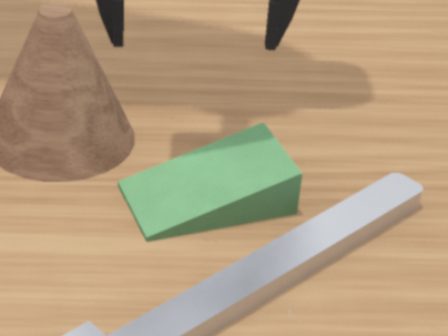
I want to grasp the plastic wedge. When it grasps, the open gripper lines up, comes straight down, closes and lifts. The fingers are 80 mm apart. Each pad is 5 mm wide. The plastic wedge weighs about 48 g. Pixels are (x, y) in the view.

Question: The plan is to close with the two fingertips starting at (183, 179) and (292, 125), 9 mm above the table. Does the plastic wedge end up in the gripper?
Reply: No
